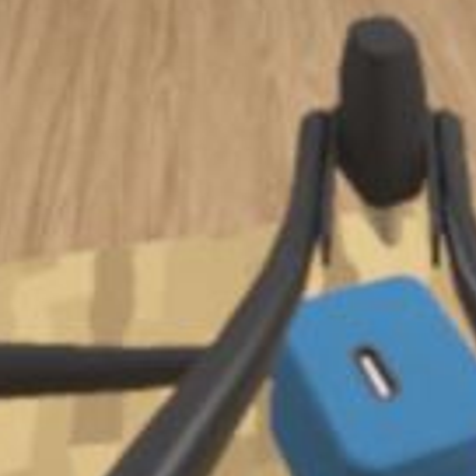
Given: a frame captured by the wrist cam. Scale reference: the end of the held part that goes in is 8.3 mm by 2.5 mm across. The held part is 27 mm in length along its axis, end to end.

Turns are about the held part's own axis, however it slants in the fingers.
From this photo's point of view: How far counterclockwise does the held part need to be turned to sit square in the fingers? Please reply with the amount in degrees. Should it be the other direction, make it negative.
-26

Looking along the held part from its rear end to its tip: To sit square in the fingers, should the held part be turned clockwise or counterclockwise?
clockwise

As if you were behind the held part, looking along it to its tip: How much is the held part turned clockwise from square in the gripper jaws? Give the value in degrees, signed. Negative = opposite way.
-26

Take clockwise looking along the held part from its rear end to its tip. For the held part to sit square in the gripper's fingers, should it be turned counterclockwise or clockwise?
clockwise
